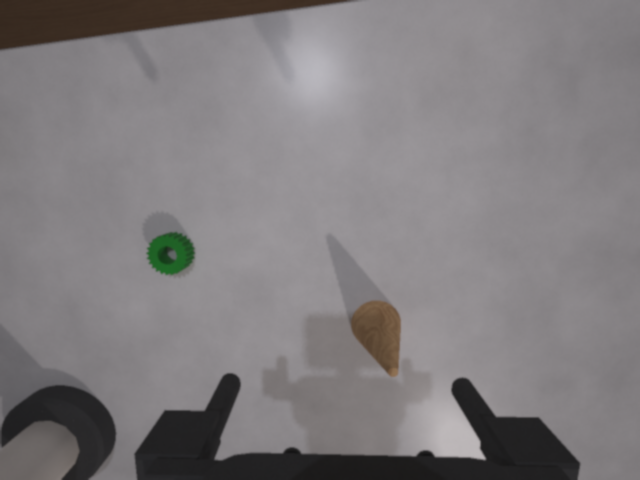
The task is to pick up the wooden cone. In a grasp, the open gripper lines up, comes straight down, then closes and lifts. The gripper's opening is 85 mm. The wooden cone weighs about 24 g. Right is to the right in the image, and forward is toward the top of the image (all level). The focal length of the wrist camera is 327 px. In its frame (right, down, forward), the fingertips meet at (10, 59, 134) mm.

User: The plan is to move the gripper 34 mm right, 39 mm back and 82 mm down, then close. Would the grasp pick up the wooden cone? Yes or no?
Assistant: Yes

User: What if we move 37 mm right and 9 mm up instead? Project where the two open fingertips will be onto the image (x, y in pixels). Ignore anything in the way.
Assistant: (331, 396) and (555, 400)

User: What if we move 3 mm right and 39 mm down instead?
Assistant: (265, 337) and (427, 339)
